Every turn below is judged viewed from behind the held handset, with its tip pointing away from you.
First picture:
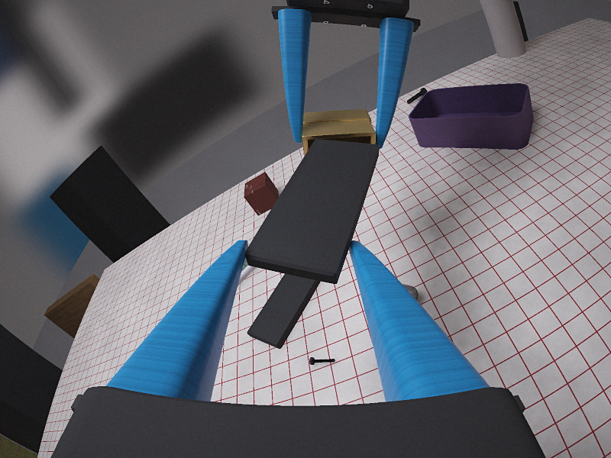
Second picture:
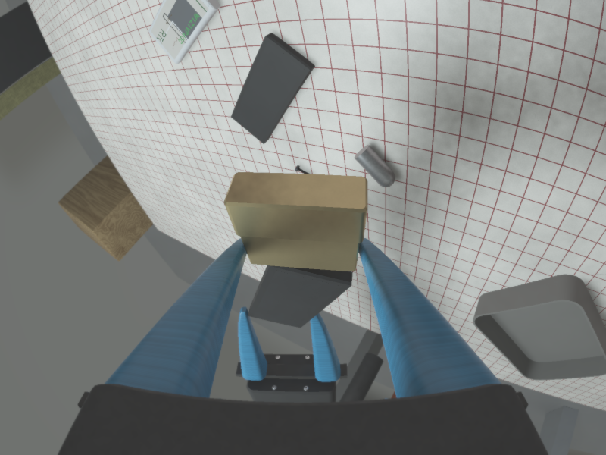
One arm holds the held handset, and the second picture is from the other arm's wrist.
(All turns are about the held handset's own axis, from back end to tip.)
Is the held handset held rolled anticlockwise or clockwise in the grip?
anticlockwise
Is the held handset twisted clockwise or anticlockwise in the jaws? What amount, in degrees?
8° anticlockwise
